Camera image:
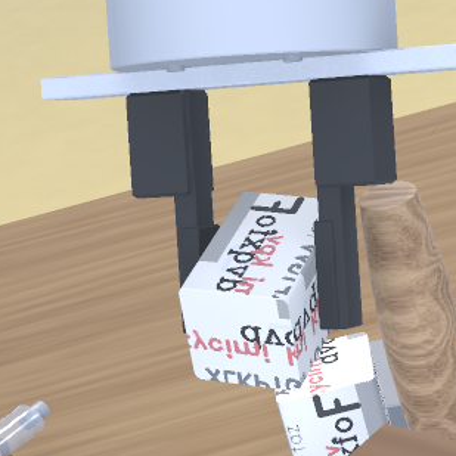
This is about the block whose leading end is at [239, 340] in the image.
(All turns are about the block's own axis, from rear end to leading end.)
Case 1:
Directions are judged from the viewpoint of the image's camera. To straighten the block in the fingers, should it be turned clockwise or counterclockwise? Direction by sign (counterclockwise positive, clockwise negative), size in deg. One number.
9

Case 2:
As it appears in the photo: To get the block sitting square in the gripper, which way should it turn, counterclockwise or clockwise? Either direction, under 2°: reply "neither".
Counterclockwise

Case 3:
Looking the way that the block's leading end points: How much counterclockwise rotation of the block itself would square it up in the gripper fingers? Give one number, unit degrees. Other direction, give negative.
-9

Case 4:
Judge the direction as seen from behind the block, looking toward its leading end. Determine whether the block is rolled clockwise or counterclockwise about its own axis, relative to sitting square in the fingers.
Counterclockwise
